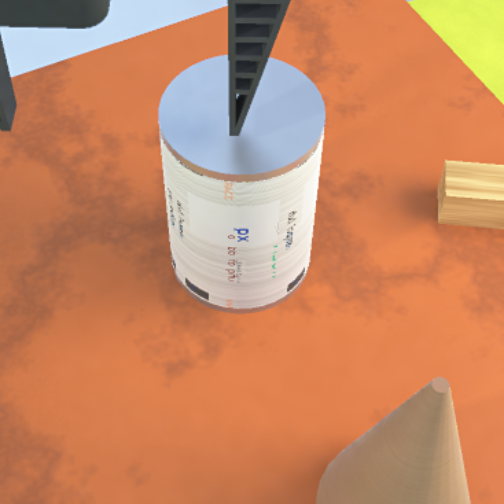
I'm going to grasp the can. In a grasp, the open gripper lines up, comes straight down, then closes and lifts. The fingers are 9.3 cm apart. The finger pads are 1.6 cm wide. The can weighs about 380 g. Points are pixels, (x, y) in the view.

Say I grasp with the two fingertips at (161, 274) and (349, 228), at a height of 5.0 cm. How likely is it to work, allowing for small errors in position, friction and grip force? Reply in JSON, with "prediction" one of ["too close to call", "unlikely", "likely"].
{"prediction": "too close to call"}
